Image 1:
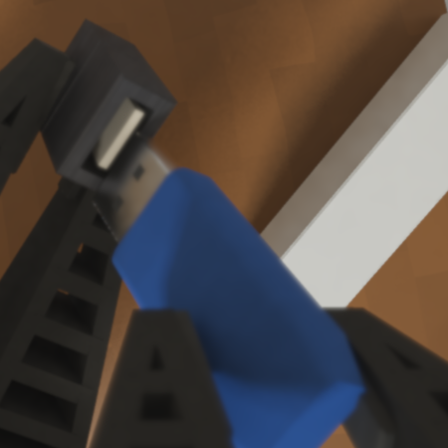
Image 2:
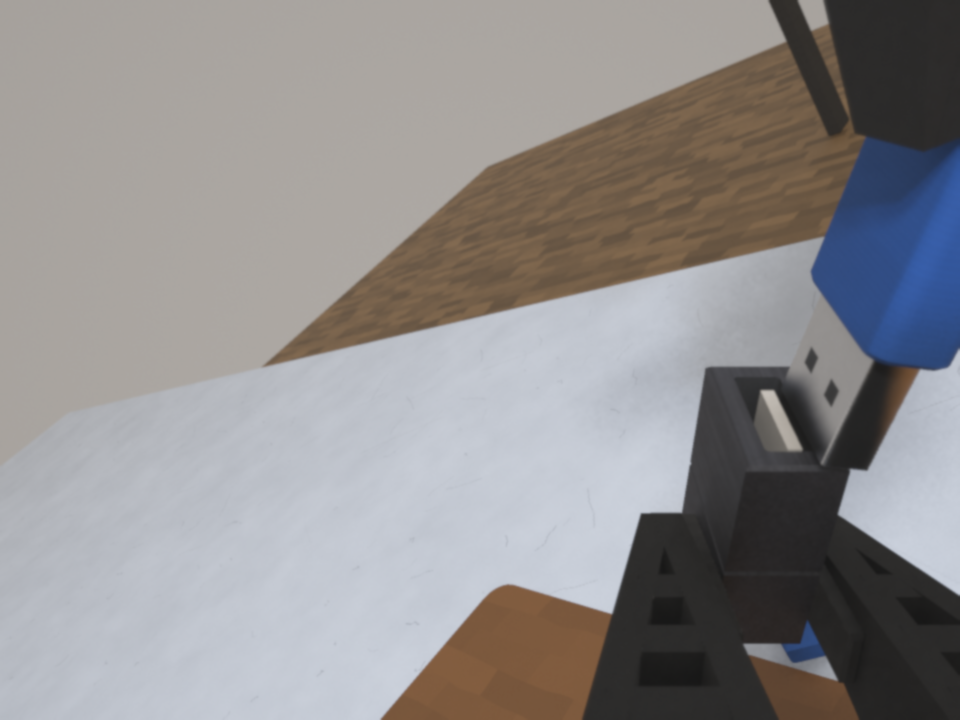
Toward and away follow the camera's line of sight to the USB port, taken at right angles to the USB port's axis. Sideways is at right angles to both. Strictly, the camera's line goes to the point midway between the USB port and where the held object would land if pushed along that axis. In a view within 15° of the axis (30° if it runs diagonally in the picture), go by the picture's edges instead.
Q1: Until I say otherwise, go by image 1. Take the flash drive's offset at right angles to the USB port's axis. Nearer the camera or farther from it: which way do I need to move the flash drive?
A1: Nearer the camera.
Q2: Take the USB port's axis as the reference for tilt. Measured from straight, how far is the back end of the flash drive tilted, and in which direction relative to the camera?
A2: 8°, away from the camera
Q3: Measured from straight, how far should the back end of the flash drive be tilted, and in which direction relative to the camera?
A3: 8°, toward the camera
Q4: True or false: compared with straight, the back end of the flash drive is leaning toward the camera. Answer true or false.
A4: false
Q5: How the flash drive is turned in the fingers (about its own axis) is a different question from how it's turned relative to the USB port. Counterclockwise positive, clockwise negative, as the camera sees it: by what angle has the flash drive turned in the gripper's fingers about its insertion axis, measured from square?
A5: -30°
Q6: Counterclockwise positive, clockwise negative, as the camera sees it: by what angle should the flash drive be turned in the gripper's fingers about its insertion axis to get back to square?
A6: 30°
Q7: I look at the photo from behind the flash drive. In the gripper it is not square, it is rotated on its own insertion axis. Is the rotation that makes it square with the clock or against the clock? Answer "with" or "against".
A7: against
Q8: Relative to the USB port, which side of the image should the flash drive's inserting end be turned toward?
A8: Right
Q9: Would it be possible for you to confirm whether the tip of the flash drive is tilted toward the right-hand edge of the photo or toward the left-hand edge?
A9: It is tilted toward the left-hand edge.
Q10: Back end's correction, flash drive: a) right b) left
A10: b
